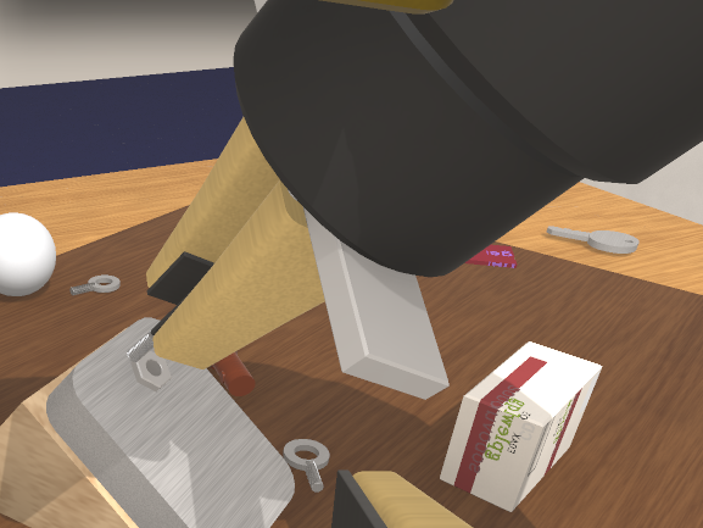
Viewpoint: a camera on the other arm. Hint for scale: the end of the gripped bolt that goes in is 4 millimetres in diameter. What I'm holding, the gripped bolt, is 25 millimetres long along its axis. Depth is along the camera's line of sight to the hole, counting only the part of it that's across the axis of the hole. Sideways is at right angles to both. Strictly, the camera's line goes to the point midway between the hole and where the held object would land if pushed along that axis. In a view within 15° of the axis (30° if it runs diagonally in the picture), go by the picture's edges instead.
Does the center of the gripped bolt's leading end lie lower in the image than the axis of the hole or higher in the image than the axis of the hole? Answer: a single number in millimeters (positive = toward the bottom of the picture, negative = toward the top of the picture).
-6.3

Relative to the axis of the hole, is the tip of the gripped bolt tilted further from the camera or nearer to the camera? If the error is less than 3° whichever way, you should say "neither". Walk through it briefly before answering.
If it were straight, the gripped bolt would be seen about 47° from end-on
It's seen about 56° from end-on
Its tail end leans 56 - 47 = 9° further from the camera, so its tip points nearer to the camera
Answer: Nearer

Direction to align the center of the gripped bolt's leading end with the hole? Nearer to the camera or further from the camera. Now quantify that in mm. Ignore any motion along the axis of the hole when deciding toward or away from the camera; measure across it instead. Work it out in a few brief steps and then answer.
Tip at [132, 356], hole at [154, 367]
Gap along the axis ≈ 2.2 mm
Pushed straight in, it lands at [127, 360]
Its miss has a component of 14.7 px nearer to the camera
Scale that way ≈ 2.52 px/mm
Offset = 14.7 / 2.52 = 5.8 mm
Answer: Further, 5.8 mm
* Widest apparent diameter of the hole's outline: 19 px
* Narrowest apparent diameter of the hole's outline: 13 px
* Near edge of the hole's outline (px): [149, 372]
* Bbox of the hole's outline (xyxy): [146, 359, 162, 375]
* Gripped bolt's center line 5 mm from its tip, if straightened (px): [142, 346]
